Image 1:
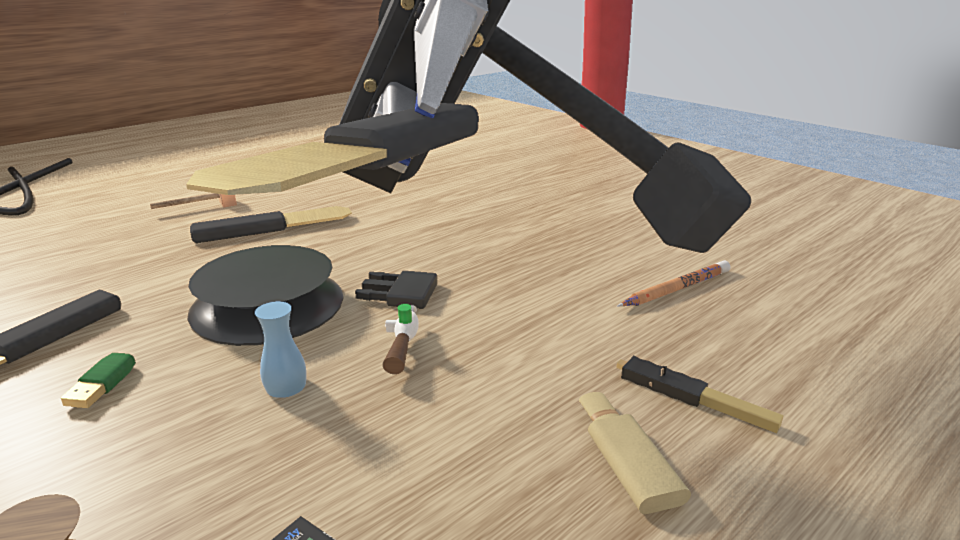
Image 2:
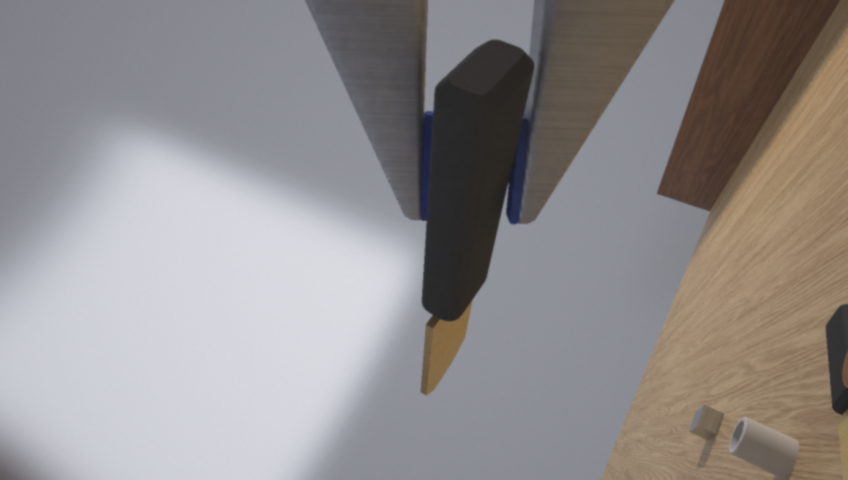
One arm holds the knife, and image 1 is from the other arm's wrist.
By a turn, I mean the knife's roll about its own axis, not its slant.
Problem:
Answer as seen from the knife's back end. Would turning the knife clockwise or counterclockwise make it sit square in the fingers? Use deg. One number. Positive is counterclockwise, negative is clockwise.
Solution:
31.1

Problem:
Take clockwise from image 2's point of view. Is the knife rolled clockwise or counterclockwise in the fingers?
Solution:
Clockwise

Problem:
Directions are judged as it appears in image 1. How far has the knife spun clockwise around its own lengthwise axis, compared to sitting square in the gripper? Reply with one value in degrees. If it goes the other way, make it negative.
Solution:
-31.1

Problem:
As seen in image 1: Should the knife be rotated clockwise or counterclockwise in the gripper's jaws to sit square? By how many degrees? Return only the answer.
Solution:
Clockwise, 31.1 deg
